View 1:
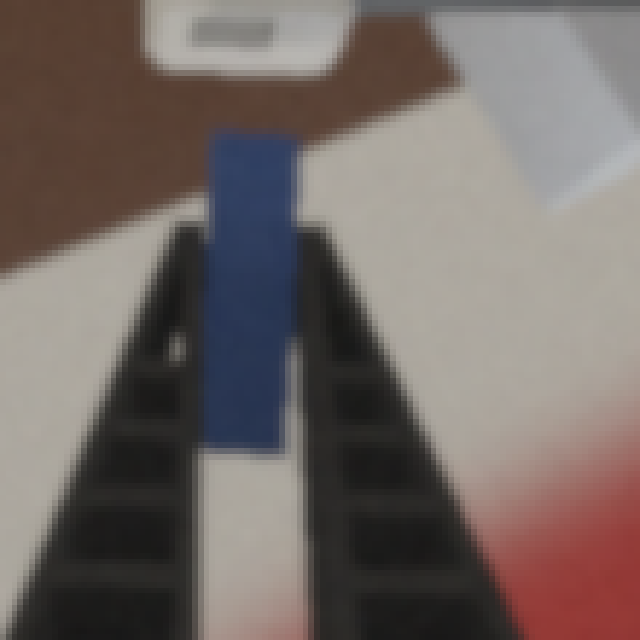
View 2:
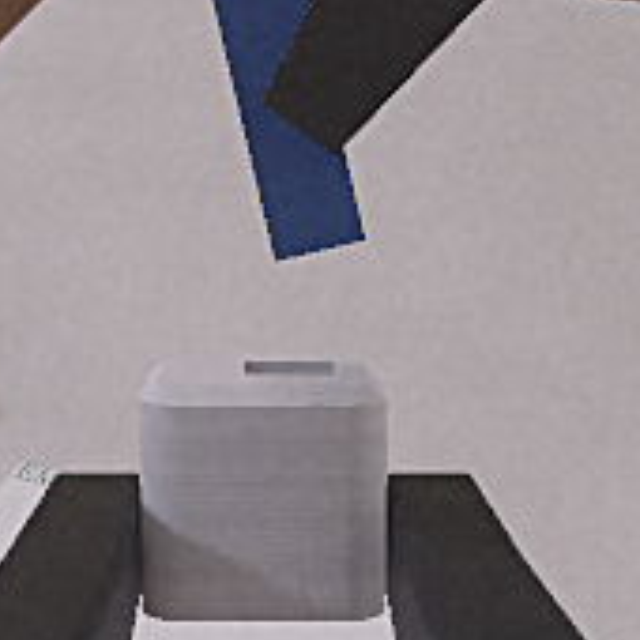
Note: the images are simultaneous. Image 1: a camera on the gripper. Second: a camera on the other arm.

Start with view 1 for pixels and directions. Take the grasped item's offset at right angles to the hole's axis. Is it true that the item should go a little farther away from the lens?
Yes

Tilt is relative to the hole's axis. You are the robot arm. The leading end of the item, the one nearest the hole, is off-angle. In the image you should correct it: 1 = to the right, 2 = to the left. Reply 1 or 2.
2

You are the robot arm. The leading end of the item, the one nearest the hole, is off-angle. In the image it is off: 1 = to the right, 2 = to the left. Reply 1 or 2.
1

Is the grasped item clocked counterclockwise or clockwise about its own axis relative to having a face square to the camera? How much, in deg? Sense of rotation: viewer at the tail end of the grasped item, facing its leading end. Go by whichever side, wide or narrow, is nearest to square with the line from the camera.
Unclear from this view: probably between 10 degrees clockwise and 22 degrees counterclockwise. A closer look or another angle would help.

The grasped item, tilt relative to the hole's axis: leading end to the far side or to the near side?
Near side

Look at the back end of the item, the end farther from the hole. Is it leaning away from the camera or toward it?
Away
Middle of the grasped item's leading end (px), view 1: (255, 135)
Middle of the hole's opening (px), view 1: (231, 33)
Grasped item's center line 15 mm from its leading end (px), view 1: (246, 298)
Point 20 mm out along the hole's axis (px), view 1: (229, 233)
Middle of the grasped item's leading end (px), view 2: (318, 249)
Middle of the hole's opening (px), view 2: (290, 367)
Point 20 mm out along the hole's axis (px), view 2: (290, 150)
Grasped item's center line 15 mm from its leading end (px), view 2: (280, 85)
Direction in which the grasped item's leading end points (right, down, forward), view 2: [0.23, 0.97, 0.10]
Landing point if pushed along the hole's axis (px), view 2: (318, 371)
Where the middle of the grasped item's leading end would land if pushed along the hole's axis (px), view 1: (255, 26)

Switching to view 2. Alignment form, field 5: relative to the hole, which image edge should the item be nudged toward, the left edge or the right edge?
Left edge

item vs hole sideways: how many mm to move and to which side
3 mm, left
